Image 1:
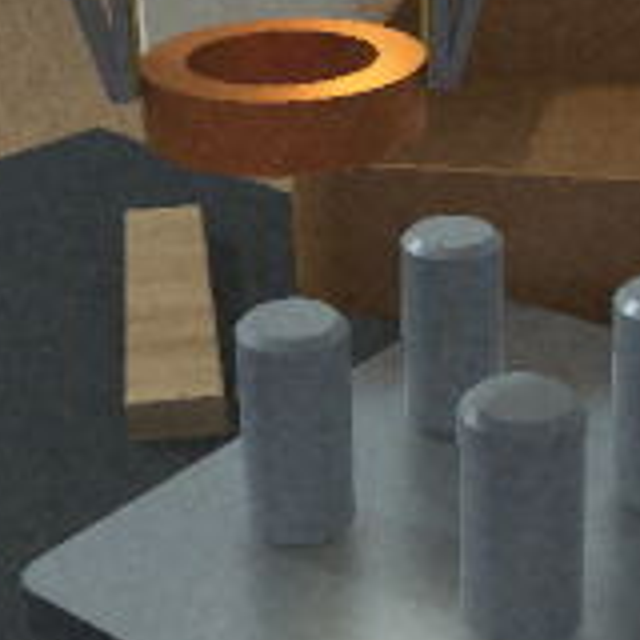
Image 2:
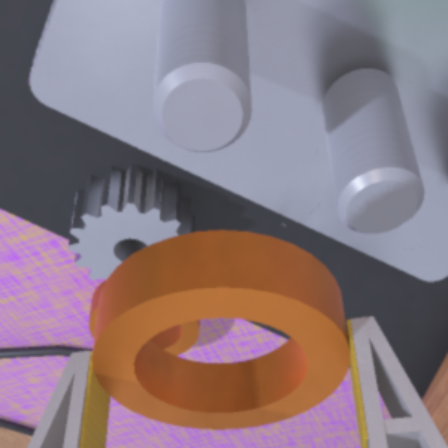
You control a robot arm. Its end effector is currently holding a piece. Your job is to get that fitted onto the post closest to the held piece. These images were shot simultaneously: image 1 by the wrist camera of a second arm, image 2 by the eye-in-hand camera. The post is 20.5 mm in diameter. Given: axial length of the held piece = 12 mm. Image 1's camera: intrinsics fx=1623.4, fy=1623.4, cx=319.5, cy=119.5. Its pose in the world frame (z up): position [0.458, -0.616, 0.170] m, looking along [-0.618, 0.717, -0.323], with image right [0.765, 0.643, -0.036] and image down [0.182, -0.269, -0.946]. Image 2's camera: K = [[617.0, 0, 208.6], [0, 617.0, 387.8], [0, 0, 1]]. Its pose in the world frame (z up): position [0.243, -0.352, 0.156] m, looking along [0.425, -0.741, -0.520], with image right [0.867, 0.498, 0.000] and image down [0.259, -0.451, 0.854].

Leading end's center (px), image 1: [285, 127]
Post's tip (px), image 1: [291, 318]
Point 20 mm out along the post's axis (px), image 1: [286, 214]
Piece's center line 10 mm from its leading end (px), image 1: [282, 68]
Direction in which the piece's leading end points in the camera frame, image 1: [0.03, 0.95, 0.32]
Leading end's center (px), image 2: [220, 317]
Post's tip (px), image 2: [202, 116]
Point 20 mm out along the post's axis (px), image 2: [201, 183]
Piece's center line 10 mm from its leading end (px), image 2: [220, 361]
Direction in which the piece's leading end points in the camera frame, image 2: [0.00, -0.86, 0.52]
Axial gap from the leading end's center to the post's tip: 4.10 cm
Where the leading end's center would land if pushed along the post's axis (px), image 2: [218, 172]
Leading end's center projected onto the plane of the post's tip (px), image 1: [295, 355]

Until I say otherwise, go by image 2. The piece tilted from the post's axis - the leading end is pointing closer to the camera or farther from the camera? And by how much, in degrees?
Closer, 0.1°

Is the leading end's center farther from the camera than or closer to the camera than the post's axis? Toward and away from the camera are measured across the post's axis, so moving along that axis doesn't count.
Farther

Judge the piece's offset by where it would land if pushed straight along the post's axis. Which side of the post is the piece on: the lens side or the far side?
the far side

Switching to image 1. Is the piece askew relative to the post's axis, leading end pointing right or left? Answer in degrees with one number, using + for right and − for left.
-0.1
